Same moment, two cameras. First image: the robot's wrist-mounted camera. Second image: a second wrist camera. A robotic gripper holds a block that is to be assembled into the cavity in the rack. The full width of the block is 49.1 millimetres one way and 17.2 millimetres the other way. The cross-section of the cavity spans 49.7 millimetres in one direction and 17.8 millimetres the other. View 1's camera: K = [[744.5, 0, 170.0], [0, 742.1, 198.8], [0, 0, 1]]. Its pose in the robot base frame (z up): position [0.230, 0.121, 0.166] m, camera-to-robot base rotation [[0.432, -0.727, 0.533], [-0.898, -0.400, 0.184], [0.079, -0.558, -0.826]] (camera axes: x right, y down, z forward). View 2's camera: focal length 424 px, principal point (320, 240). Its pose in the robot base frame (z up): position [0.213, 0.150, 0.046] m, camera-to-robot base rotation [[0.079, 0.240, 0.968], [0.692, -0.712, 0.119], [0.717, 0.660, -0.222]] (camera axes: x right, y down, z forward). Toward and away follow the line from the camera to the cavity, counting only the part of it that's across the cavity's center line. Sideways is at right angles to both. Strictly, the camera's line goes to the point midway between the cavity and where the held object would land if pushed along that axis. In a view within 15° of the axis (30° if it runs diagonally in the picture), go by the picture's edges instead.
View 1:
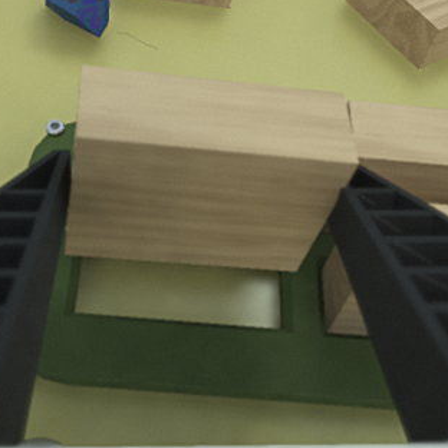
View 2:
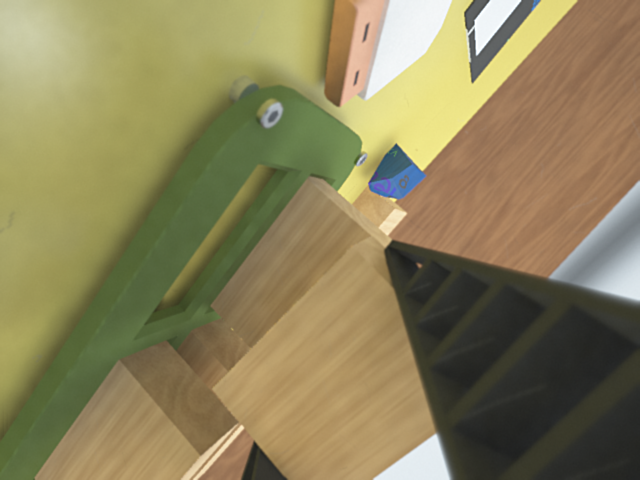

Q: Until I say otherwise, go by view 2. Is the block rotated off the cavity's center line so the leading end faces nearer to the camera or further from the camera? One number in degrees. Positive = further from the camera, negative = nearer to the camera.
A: -4
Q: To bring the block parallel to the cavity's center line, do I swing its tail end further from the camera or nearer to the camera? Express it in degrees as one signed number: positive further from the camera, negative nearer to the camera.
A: -4
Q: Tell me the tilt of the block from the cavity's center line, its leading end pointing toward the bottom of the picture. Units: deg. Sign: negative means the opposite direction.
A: -3
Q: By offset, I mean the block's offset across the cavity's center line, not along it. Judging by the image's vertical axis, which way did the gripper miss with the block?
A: Up
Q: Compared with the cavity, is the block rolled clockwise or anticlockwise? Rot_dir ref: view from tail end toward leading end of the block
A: anticlockwise
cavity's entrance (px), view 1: (181, 283)
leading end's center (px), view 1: (182, 229)
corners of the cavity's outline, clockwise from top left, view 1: (82, 242), (282, 259), (285, 325), (73, 308)
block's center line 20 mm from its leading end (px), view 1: (199, 172)
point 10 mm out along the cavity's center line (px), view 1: (185, 263)
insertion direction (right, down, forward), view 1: [-0.08, 0.56, 0.83]
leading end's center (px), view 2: (291, 312)
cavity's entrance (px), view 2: (219, 253)
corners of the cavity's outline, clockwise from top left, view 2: (260, 169), (294, 176), (189, 316), (142, 333)
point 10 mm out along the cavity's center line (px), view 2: (247, 281)
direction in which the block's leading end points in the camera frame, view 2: [-0.68, -0.72, 0.16]
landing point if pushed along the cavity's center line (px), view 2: (226, 247)
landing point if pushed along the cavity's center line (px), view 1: (173, 279)
